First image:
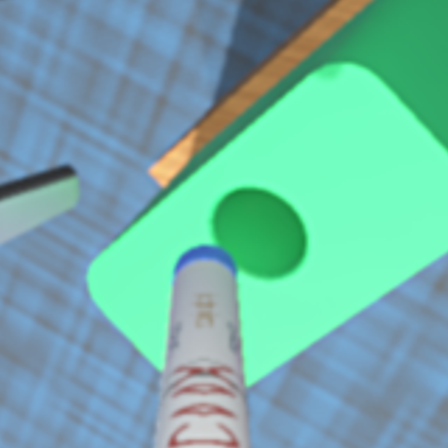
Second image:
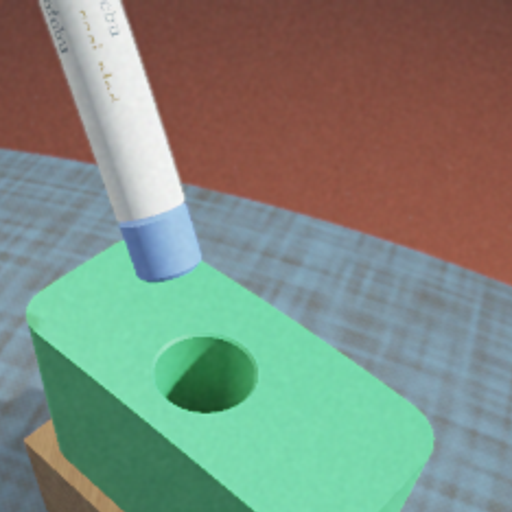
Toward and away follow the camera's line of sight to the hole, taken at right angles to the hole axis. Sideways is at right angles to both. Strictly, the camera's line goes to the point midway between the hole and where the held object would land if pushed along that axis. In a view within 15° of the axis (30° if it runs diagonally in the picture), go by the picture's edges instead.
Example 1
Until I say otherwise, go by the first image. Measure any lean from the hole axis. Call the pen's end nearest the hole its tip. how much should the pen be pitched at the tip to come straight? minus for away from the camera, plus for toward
+27°

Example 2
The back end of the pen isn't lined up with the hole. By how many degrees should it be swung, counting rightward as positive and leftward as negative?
-10°

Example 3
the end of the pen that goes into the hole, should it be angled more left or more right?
right

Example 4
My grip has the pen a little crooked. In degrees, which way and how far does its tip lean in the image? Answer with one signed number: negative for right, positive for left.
10°

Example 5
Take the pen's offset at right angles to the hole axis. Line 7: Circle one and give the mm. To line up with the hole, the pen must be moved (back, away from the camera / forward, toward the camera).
Back, away from the camera, 5 mm

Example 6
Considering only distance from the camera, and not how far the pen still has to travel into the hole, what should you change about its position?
Move it farther from the camera

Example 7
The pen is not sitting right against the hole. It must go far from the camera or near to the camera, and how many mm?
Far from the camera, by 5 mm.
